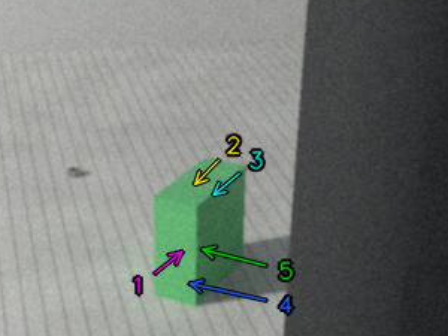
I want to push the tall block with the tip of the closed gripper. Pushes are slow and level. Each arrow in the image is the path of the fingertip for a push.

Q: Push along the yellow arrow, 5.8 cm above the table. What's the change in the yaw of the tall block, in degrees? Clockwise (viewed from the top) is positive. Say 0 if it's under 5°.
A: -9
